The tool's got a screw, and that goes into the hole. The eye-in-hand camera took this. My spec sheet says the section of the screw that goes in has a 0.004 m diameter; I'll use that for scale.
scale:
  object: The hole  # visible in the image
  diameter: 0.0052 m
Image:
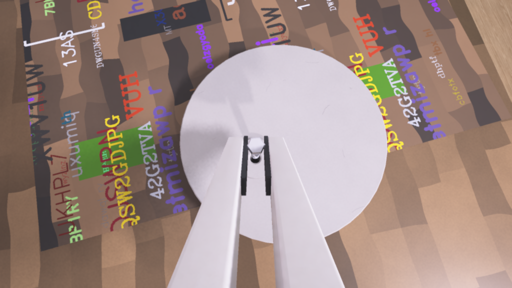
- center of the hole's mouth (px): (255, 157)
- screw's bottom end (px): (255, 154)
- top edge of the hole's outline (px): (255, 152)
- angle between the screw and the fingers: 38°
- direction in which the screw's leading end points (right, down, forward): [-0.02, 0.17, 0.98]
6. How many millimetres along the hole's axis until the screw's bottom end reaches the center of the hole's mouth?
Hard to tell when looking along the axis: roughly 2 to 17 mm. A look from the side would settle it.
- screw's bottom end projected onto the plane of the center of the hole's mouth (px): (255, 157)
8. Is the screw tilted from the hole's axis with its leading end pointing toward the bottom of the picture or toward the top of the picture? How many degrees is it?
5° up
